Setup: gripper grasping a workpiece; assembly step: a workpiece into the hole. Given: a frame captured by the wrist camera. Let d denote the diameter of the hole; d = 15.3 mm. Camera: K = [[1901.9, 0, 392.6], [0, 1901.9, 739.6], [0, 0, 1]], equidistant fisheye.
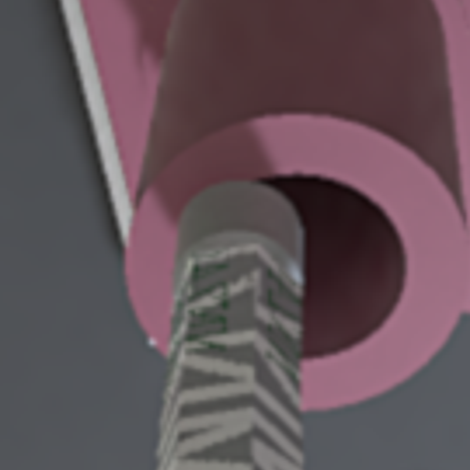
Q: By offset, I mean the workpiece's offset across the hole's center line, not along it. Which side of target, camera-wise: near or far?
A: Near.
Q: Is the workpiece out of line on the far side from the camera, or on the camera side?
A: On the camera side, 3.2 mm.
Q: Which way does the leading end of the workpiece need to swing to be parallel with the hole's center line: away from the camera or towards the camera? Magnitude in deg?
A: 0°
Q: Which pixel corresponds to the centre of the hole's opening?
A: (297, 269)
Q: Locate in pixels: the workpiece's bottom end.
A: (239, 227)
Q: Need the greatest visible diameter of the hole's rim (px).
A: 219
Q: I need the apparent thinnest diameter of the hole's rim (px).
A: 186
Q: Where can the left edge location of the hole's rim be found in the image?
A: (188, 263)
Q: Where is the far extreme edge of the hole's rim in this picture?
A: (290, 359)
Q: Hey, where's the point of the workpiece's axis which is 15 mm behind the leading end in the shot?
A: (234, 344)
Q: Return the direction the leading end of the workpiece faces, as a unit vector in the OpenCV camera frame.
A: [-0.04, -0.70, 0.71]
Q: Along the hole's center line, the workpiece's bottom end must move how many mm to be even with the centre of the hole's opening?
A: 0.2 mm
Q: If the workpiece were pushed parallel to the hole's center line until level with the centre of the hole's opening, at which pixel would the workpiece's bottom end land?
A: (239, 226)
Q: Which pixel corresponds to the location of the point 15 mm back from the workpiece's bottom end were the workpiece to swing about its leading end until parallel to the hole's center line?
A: (228, 344)
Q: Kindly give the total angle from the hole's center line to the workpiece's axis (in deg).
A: 1
